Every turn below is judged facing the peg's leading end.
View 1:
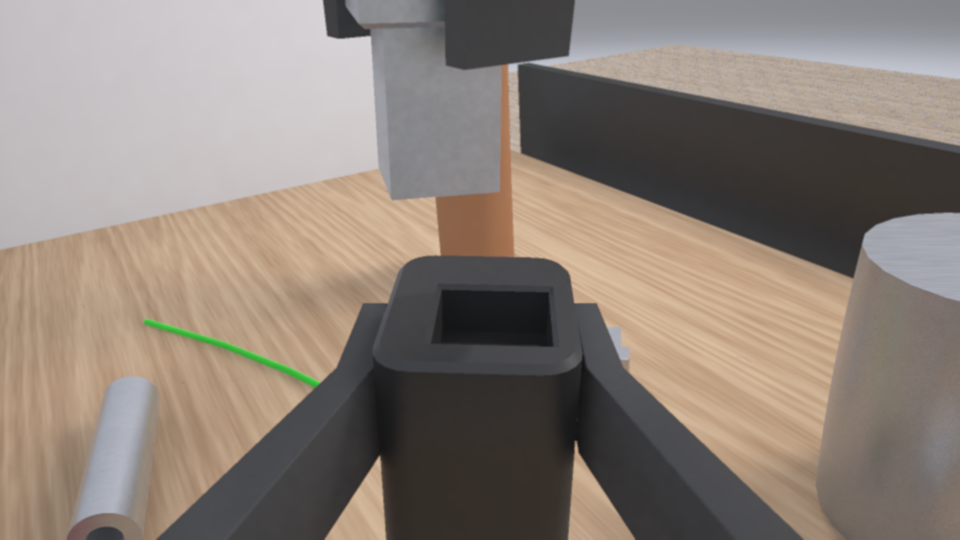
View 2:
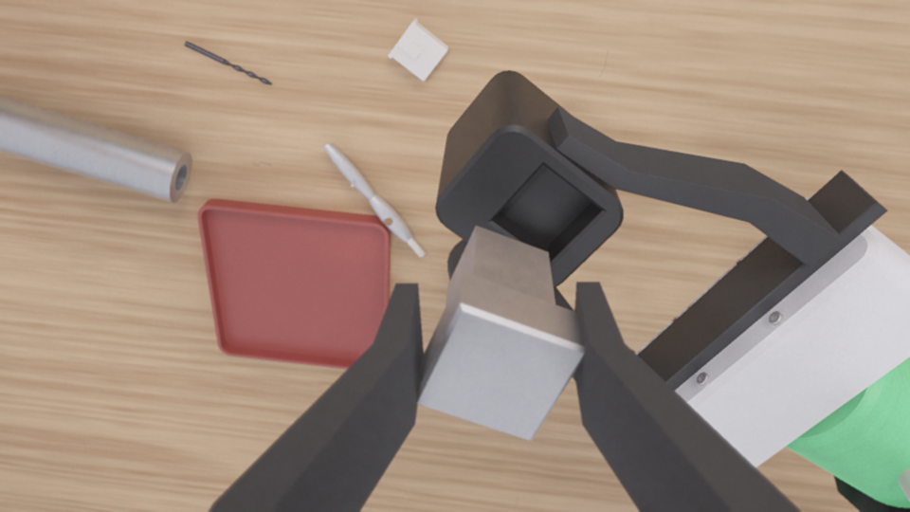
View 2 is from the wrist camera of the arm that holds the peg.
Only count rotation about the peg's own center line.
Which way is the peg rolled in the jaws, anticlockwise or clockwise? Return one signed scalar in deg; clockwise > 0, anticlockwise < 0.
-24

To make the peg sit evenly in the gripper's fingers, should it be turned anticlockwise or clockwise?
clockwise
